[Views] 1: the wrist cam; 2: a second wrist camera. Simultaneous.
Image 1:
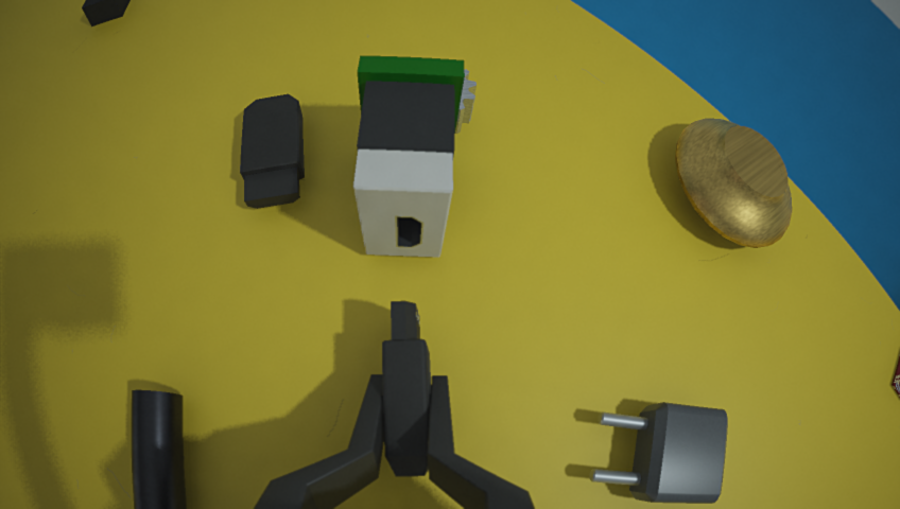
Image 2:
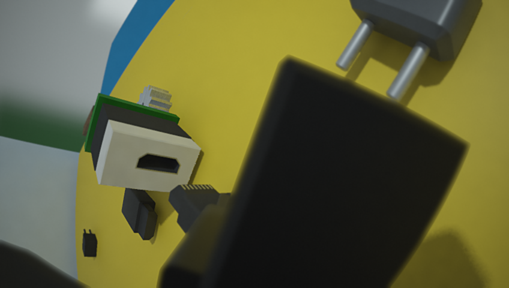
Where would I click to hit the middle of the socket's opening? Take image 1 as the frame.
(409, 233)
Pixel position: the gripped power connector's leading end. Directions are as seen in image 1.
(406, 309)
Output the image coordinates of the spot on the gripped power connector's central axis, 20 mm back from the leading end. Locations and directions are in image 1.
(408, 374)
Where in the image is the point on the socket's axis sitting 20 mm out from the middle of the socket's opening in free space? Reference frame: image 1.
(406, 294)
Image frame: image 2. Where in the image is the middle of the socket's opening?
(159, 163)
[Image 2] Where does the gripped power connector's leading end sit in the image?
(192, 191)
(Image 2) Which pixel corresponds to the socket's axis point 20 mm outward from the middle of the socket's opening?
(175, 186)
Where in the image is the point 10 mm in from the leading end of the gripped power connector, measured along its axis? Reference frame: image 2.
(204, 204)
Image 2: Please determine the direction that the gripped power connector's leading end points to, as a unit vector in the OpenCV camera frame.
[-0.63, -0.35, 0.69]
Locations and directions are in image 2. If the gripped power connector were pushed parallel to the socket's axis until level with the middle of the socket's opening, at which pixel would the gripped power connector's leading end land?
(172, 165)
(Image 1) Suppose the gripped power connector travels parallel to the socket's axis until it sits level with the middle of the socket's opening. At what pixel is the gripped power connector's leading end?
(408, 242)
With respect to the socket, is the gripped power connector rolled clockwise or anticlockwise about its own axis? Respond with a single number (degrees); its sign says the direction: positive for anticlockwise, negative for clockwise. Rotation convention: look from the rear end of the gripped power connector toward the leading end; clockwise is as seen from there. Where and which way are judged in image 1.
6
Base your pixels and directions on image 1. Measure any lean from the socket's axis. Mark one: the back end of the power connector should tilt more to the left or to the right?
left
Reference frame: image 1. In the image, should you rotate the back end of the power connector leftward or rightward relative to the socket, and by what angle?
Leftward, 3°
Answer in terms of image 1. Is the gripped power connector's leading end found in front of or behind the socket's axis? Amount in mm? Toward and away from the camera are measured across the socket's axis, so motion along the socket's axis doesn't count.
6.8 mm behind
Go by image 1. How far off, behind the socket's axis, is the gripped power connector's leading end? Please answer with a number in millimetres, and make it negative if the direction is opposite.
6.8
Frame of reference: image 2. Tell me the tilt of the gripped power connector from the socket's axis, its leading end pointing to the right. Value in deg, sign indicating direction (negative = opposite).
-3
